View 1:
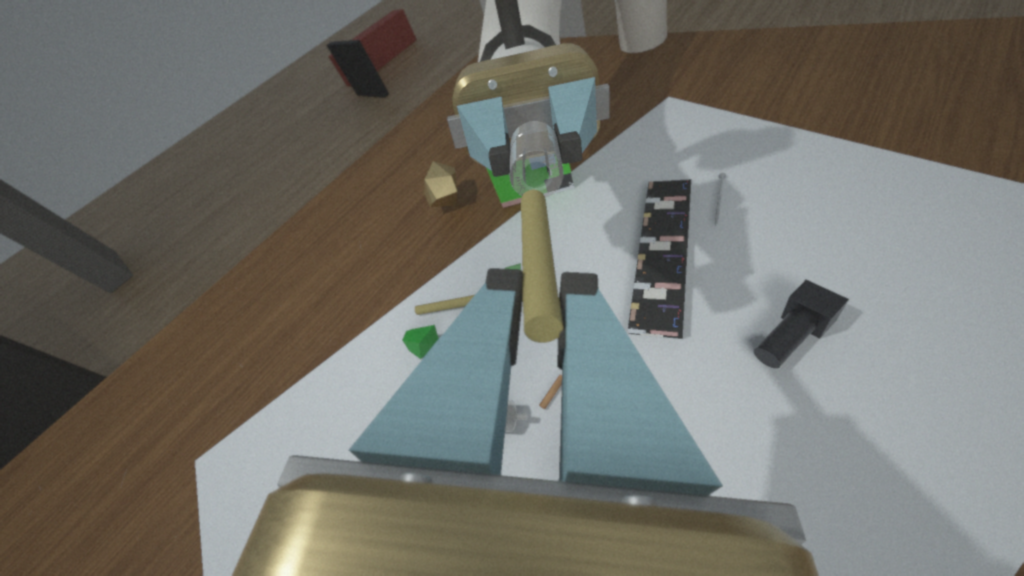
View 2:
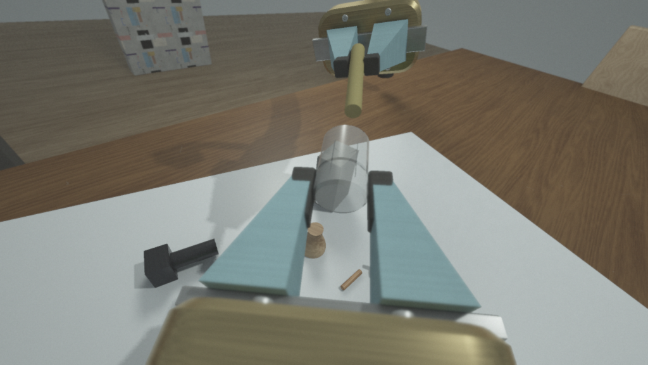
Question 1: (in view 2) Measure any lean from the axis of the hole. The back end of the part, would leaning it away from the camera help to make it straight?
Yes
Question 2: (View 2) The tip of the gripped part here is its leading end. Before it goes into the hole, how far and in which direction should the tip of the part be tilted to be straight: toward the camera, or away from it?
3° toward the camera
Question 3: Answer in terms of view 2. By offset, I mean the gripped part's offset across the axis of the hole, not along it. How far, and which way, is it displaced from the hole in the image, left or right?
1.8 mm right
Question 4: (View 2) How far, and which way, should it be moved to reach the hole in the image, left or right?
1.8 mm left
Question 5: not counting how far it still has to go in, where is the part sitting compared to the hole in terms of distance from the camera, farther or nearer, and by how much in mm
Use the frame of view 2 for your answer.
nearer, 2.1 mm
